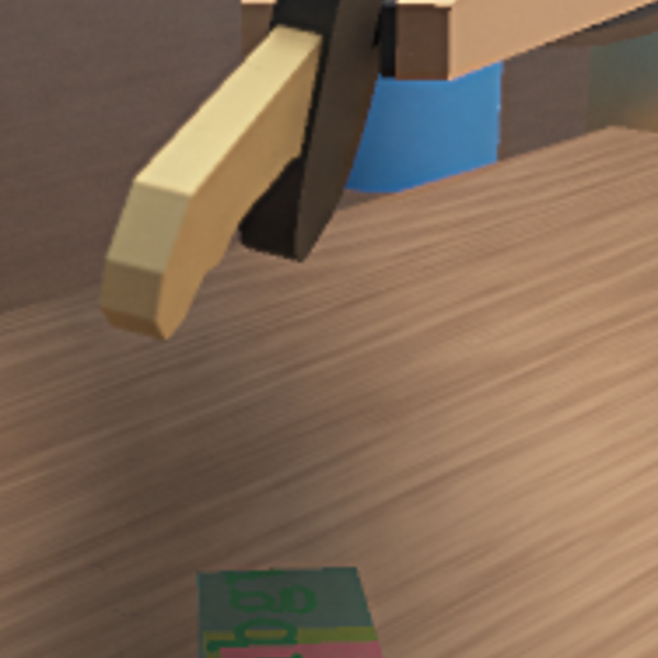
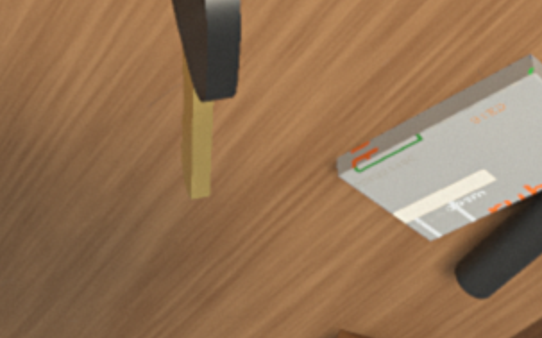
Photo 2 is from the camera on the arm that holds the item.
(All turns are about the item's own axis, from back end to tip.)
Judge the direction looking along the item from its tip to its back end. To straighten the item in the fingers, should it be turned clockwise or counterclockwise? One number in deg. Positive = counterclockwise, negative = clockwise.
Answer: 12
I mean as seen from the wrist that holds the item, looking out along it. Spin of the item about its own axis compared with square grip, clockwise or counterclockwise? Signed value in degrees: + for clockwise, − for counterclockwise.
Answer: -12
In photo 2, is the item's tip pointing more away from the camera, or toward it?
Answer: Away
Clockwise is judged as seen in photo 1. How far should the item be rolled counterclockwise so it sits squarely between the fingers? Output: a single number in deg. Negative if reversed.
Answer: 12
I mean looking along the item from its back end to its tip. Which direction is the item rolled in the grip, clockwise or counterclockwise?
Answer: Counterclockwise
